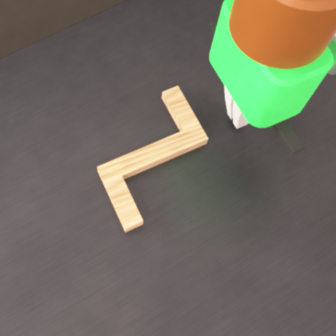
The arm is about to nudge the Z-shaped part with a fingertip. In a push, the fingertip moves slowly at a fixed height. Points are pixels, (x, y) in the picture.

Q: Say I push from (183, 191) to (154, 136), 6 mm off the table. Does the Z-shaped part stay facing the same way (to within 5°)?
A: No.
